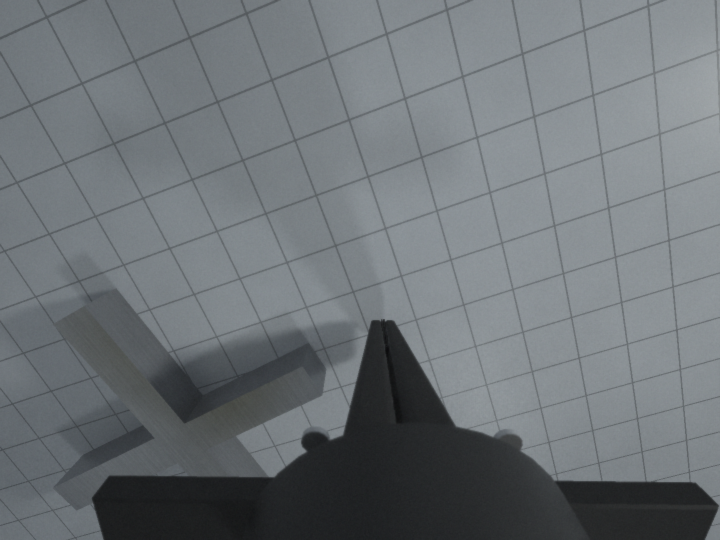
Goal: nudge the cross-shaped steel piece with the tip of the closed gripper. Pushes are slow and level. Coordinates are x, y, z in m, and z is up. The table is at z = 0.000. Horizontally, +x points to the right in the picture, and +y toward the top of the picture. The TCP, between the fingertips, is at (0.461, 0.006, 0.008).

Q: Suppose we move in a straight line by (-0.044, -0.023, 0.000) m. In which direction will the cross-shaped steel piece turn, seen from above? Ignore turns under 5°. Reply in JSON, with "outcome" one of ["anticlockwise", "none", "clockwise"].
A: {"outcome": "none"}
